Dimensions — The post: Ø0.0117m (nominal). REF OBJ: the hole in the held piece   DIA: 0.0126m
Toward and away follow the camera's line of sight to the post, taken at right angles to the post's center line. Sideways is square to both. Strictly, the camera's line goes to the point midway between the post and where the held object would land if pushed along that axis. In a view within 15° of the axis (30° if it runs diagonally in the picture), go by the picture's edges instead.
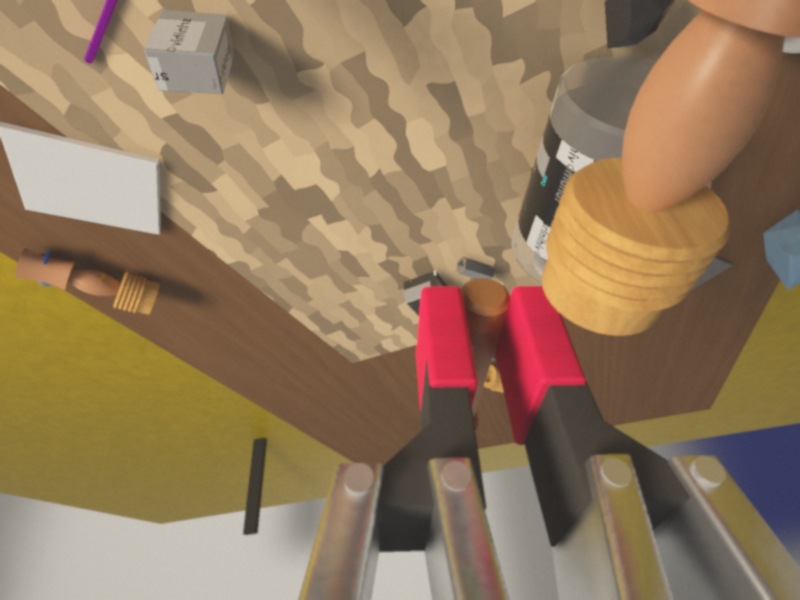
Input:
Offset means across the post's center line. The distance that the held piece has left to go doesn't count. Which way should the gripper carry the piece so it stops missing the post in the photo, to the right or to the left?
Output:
It should carry it to the left.

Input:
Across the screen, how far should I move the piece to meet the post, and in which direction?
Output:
22 mm to the left
